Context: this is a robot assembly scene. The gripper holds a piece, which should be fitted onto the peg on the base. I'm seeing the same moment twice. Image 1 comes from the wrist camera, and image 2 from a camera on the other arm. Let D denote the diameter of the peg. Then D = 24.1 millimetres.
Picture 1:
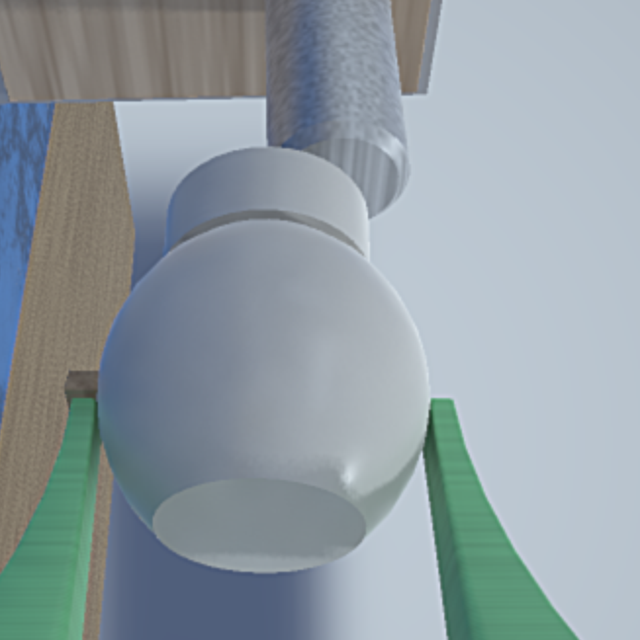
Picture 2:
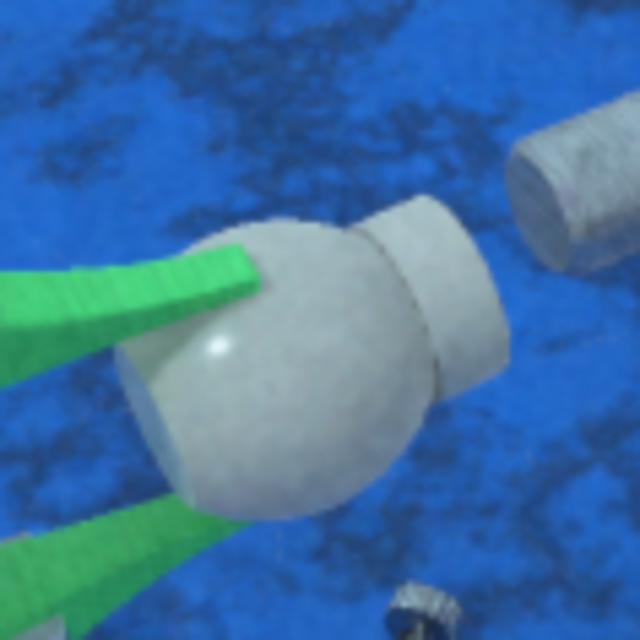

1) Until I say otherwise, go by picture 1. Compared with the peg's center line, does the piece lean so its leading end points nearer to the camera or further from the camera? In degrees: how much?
0 degrees

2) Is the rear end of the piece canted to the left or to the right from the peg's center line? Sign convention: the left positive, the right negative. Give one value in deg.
2

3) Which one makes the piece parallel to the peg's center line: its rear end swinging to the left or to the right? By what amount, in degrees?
Right, 2 degrees

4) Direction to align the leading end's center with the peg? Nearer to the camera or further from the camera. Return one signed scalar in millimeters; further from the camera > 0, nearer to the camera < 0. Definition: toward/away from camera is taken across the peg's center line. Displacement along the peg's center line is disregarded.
5
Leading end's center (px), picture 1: (267, 222)
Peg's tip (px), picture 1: (338, 184)
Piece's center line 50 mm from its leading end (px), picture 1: (259, 501)
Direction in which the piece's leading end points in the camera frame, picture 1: [0.04, -0.86, 0.52]
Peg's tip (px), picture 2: (537, 213)
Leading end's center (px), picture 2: (460, 284)
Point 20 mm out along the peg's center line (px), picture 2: (428, 260)
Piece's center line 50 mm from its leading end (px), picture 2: (177, 415)
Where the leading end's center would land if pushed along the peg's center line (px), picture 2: (526, 255)
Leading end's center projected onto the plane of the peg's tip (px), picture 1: (266, 166)
